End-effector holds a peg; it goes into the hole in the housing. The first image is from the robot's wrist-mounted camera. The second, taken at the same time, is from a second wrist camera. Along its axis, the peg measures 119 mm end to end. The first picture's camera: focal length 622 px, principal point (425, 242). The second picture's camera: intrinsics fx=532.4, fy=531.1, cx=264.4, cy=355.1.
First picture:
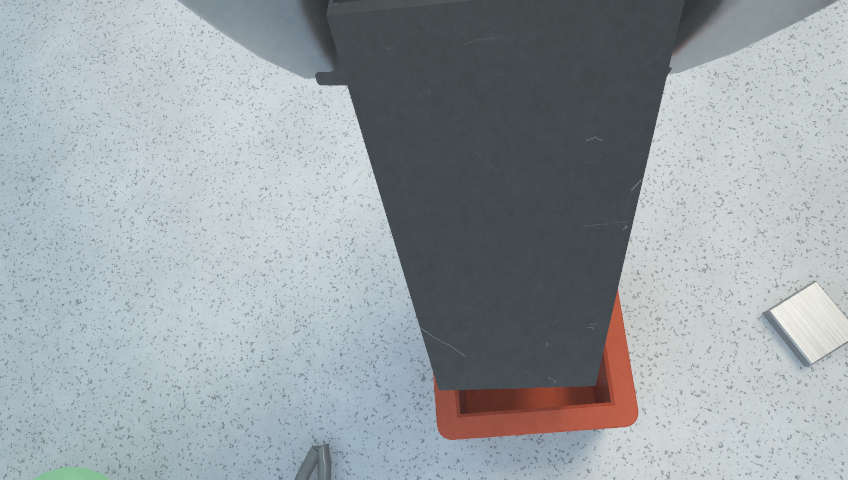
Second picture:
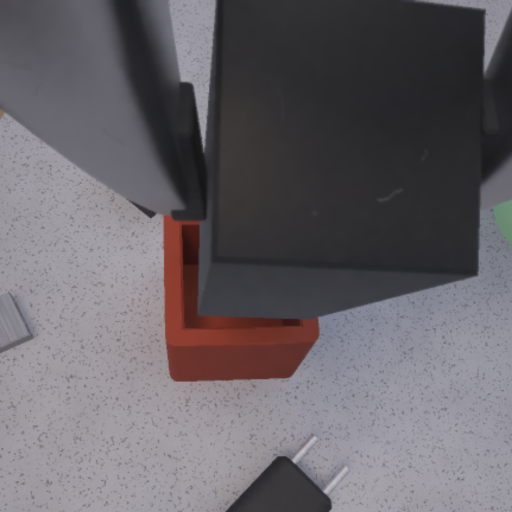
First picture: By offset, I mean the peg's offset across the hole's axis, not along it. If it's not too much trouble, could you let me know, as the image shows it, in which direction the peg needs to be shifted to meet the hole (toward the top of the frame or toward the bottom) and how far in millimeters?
Toward the bottom of the frame, 1.7 mm

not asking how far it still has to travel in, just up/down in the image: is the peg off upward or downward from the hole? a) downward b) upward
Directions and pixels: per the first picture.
b

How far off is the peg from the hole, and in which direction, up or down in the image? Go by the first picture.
1.7 mm up

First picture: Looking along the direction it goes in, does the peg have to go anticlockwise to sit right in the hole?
Yes

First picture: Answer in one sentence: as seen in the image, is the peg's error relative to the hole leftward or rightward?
Its error is leftward.

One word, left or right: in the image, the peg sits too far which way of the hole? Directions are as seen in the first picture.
left

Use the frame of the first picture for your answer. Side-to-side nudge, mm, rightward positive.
4.4 mm

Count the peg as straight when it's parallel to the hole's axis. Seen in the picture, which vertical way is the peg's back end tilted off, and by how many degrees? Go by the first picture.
Up, 18°

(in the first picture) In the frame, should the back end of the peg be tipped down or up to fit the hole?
down

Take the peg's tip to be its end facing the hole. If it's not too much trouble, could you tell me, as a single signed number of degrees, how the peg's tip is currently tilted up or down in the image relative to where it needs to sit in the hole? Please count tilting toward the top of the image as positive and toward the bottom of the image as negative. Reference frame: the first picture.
-18°
